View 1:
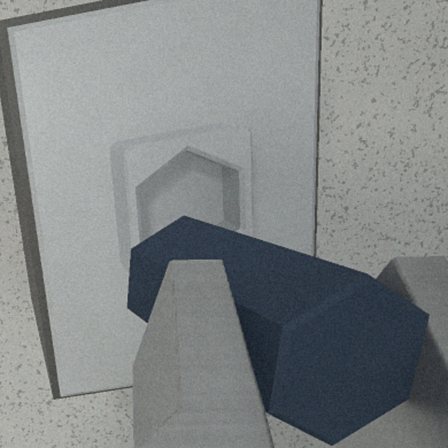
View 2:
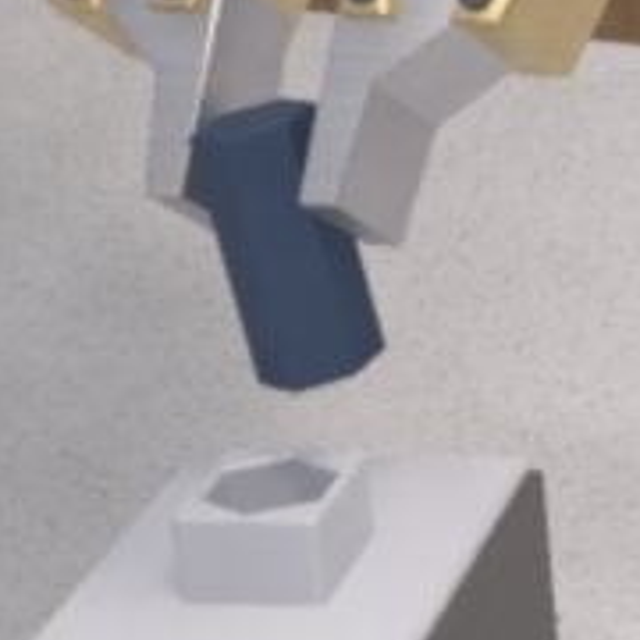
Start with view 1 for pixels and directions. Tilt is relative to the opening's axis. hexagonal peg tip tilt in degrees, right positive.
-10.2
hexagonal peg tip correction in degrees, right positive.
10.2
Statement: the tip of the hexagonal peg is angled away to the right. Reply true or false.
false
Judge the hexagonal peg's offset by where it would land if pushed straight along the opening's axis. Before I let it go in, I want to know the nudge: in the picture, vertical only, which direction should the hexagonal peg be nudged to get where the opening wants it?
Up
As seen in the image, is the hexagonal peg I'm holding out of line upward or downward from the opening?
downward
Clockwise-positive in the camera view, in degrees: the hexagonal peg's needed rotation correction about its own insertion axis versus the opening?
-9.0°
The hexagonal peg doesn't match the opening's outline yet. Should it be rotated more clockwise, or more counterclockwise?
It should be rotated more counterclockwise.
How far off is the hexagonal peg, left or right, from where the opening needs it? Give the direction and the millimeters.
5.2 mm left
